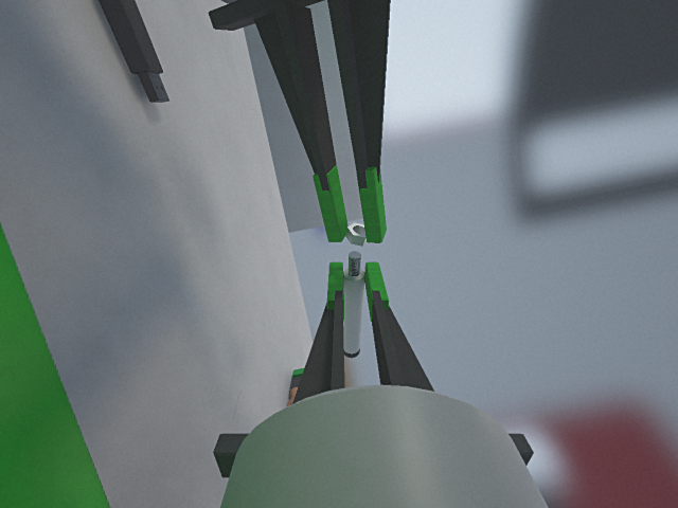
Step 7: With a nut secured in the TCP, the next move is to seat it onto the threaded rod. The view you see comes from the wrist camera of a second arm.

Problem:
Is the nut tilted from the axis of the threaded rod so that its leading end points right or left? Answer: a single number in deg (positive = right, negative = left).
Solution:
-12
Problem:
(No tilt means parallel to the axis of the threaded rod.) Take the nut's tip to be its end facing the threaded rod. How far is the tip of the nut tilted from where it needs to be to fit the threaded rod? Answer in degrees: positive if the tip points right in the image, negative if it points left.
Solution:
-12°
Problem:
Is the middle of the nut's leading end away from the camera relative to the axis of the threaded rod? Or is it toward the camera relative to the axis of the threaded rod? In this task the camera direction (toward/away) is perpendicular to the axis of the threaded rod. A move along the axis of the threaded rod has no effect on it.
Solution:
away
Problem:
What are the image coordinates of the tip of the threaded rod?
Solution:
(354, 254)
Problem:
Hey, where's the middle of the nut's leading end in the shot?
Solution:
(357, 238)
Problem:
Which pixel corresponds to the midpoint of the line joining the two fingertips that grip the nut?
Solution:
(357, 236)
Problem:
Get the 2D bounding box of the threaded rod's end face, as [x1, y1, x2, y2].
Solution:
[348, 250, 361, 258]
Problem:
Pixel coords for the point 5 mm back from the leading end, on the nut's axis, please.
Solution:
(359, 232)
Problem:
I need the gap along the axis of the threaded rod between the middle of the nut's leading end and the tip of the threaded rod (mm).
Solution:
9.2 mm
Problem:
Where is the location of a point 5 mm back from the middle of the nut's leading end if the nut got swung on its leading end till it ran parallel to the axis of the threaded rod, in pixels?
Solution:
(357, 231)
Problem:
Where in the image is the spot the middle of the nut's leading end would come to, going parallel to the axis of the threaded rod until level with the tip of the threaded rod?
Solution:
(356, 251)
